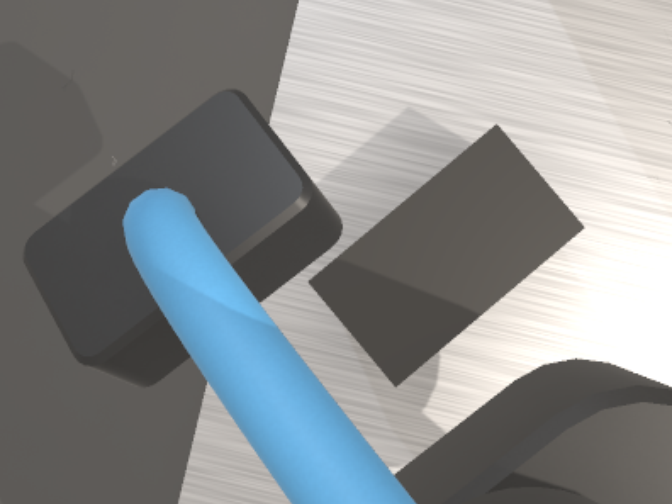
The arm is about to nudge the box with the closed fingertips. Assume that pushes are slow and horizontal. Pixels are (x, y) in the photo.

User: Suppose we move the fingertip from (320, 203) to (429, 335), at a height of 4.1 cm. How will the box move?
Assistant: It slides, and turns counterclockwise by about 45° (seen from above).
